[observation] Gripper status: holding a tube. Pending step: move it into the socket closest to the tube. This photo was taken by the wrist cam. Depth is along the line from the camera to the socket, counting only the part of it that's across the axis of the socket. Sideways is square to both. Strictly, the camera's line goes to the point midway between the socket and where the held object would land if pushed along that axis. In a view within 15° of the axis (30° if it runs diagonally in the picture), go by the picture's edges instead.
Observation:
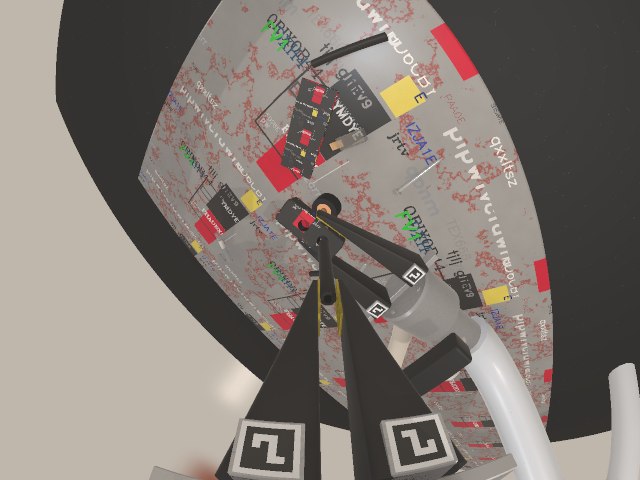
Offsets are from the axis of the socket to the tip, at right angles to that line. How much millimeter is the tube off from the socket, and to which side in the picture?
2.2 mm to the right
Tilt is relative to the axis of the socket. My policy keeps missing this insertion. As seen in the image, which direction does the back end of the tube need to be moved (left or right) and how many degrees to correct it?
Left, 12.2 degrees
